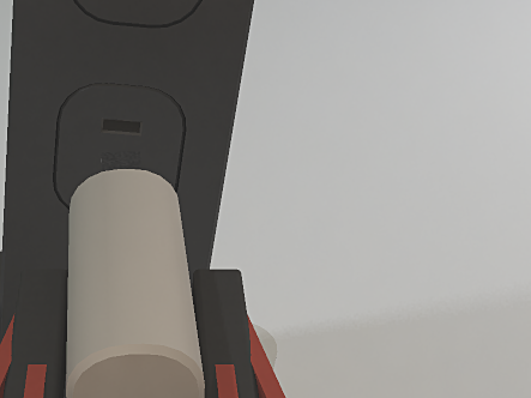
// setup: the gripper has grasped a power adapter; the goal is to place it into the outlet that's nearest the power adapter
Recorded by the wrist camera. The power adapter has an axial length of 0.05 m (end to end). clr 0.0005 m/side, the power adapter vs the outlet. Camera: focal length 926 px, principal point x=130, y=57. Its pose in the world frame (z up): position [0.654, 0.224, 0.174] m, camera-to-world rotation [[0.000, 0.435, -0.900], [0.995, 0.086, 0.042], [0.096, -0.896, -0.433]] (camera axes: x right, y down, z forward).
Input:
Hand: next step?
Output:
Tilt the power adapter's tail end 3 degrees left and 4 degrees toward the camera, pivoting on its tip. Roll it 6 degrees clockwise, as seen from its tail end. Move the power adapter 0.5 mm left and 10.3 mm away from the camera. Then push it straight in.
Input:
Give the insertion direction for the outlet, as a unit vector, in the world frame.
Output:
[-1.00, 0.00, 0.00]
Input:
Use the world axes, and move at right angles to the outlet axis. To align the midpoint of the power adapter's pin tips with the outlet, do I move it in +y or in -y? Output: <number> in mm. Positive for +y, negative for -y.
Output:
0.2
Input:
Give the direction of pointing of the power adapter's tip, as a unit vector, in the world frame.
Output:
[-1.00, -0.05, 0.07]
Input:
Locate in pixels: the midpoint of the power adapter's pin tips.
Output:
x=120, y=185
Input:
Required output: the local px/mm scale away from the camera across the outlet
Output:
4.3
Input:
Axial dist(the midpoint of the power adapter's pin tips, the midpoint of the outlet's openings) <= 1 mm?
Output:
no
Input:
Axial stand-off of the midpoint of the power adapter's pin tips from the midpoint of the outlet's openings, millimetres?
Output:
26.1 mm
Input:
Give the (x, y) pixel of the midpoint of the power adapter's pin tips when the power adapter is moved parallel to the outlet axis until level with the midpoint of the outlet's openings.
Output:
x=122, y=109
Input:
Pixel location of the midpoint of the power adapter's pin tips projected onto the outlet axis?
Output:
x=116, y=235
